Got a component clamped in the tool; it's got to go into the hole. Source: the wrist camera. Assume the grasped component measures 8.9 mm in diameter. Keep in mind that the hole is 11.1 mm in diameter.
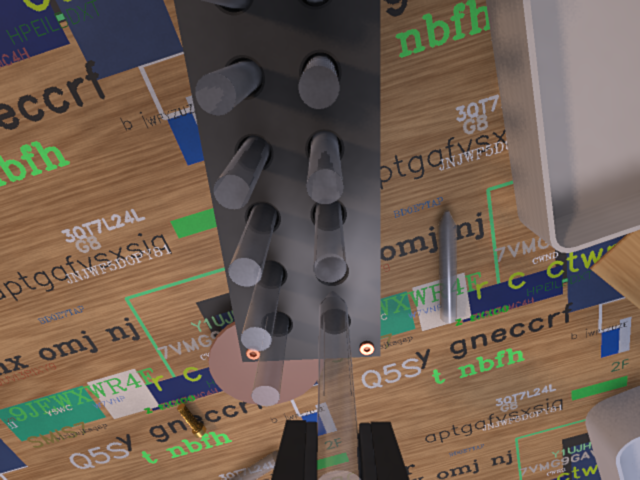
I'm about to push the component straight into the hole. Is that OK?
Yes. It's lined up and straight, so slide it straight in.
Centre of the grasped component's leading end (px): (332, 293)
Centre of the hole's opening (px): (331, 271)
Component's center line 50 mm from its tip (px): (337, 417)
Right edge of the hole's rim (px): (347, 271)
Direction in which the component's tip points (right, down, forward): [0.01, -0.44, 0.90]
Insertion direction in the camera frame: [0.01, -0.45, 0.90]

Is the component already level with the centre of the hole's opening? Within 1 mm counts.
No
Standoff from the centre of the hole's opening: 15.6 mm
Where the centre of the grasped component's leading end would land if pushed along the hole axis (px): (331, 270)
